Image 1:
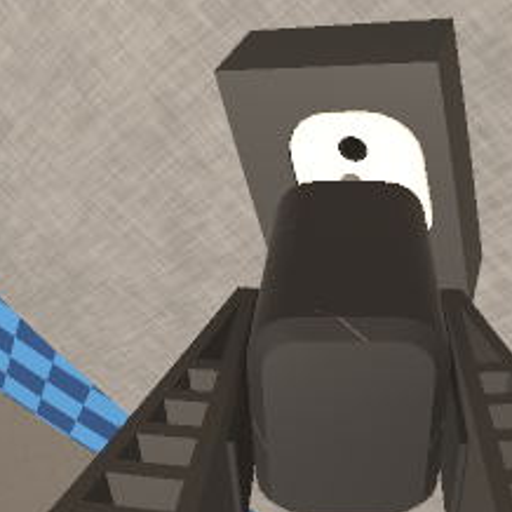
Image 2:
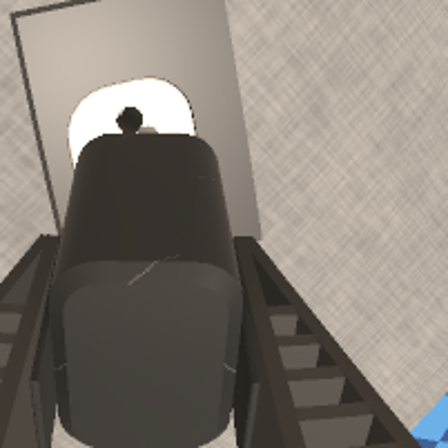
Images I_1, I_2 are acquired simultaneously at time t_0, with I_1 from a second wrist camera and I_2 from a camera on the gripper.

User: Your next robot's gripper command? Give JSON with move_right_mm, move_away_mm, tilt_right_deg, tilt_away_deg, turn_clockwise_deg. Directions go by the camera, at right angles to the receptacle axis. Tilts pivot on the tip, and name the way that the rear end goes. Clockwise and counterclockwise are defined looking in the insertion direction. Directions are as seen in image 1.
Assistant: {"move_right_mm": -1.2, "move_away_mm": 0.3, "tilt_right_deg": -11, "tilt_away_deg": 17, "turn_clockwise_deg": -9}

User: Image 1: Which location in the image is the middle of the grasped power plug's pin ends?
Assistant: (350, 225)

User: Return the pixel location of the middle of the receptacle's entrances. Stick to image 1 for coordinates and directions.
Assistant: (360, 186)

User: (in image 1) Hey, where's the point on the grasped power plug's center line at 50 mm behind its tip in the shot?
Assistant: (348, 390)

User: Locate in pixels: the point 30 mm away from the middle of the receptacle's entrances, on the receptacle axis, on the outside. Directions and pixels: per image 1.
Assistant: (318, 281)

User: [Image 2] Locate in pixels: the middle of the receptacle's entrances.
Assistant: (137, 159)

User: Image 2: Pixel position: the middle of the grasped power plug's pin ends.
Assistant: (147, 174)

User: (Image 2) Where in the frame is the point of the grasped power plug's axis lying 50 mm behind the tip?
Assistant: (145, 331)

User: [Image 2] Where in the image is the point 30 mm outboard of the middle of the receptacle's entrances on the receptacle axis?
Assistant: (177, 199)

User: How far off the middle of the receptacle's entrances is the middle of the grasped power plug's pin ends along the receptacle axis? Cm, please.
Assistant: 1.3 cm

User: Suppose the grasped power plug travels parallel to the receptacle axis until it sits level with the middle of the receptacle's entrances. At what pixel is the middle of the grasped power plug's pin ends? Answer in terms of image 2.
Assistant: (132, 159)

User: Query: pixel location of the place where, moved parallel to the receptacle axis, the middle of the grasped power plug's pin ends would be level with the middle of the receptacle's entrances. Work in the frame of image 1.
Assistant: (366, 187)
